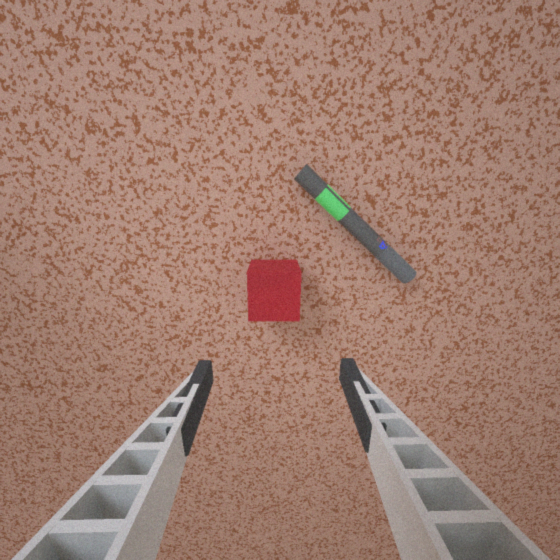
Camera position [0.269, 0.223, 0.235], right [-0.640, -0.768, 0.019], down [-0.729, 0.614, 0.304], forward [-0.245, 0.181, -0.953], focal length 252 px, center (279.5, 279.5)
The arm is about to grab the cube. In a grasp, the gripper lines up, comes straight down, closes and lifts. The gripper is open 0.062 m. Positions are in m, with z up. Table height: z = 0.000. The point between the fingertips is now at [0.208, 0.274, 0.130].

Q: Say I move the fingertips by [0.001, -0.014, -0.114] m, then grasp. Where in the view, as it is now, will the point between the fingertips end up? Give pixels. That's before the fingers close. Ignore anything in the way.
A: [287, 280]

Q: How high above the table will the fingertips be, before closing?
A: 0.016 m

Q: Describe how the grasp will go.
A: A finger hits the cube on the way in.

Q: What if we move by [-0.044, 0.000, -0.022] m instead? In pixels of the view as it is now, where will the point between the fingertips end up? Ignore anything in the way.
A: [322, 392]

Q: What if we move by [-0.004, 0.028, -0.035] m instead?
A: [246, 363]
